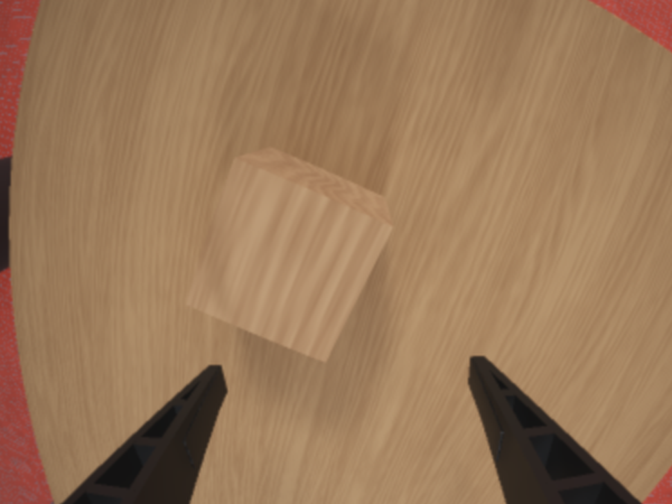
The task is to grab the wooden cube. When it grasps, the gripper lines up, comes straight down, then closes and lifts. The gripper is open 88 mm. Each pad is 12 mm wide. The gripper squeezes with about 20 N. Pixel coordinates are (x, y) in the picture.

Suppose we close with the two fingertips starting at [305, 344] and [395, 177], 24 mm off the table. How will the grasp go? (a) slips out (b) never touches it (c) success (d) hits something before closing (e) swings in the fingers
c
